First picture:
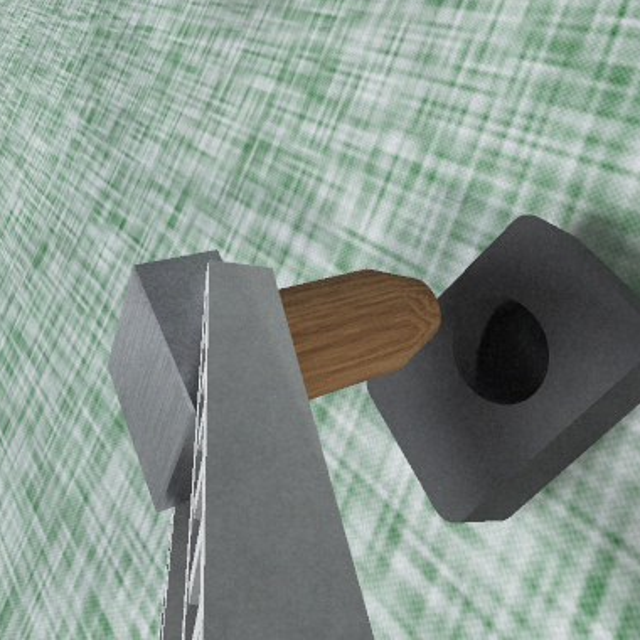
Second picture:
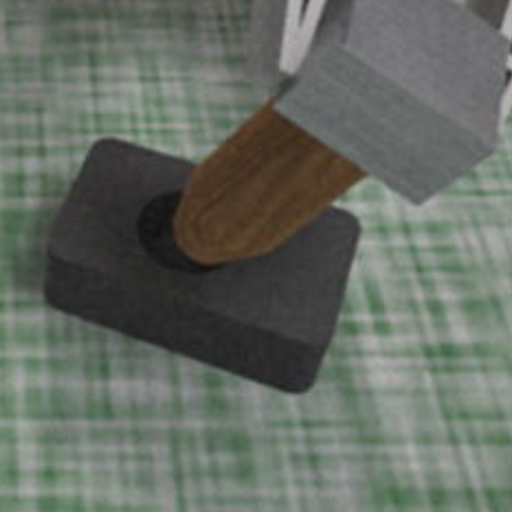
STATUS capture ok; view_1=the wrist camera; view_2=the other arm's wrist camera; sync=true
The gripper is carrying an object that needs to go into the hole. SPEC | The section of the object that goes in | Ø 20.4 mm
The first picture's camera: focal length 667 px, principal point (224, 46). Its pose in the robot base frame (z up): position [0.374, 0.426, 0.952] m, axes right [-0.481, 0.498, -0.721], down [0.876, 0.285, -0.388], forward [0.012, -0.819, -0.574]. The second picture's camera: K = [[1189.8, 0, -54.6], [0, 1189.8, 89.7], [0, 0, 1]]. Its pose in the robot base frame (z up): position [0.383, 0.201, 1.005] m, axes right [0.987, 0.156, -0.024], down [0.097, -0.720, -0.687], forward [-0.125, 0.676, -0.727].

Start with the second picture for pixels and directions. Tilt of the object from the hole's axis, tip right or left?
left

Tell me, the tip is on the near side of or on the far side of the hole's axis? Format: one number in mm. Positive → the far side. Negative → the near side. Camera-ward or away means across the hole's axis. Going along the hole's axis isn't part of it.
-11.7

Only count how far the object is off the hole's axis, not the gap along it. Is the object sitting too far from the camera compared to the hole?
No
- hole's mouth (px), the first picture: (498, 348)
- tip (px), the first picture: (419, 307)
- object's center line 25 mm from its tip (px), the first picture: (328, 333)
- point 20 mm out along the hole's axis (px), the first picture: (449, 335)
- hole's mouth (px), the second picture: (188, 230)
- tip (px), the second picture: (200, 236)
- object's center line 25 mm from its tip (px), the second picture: (277, 171)
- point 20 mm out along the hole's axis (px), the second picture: (200, 170)
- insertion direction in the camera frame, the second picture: [0.02, 0.69, 0.73]
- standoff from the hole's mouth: 14.4 mm
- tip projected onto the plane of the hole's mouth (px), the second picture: (190, 278)
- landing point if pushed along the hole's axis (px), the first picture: (453, 317)

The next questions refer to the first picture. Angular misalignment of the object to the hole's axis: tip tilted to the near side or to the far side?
near side

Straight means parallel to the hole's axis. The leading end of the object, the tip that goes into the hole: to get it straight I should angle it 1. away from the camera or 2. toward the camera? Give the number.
1
